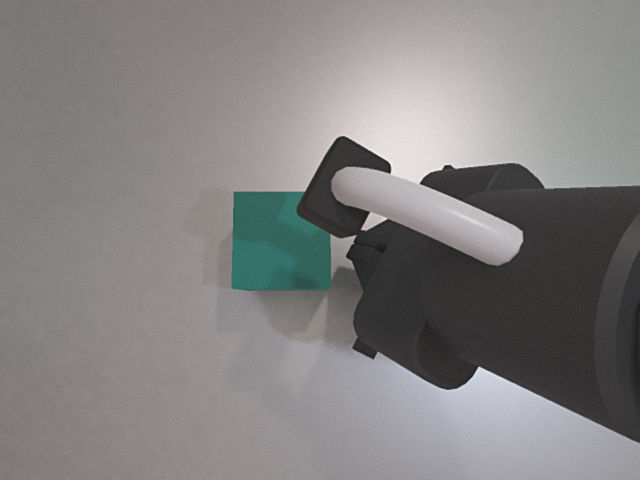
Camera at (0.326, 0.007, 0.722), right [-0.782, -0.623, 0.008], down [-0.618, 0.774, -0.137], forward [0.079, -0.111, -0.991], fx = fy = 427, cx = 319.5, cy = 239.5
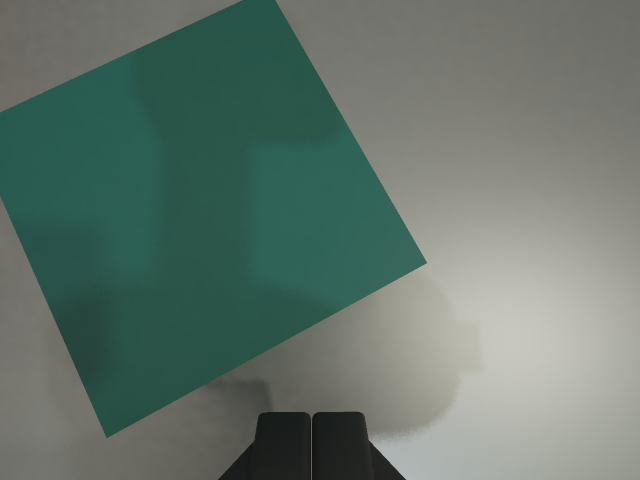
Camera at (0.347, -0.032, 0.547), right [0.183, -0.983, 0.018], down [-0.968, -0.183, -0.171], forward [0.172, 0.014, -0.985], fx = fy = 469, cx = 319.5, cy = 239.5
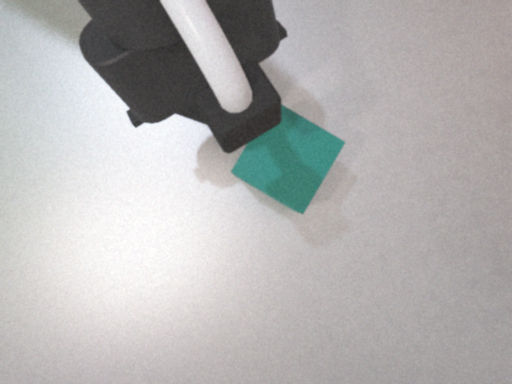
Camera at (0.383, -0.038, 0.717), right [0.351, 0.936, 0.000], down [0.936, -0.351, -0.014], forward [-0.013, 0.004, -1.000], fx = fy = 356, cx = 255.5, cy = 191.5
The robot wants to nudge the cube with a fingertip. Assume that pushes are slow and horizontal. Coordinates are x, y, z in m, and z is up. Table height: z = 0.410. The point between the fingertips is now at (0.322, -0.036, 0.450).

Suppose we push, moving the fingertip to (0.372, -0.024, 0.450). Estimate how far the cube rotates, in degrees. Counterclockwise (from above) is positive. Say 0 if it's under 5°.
23
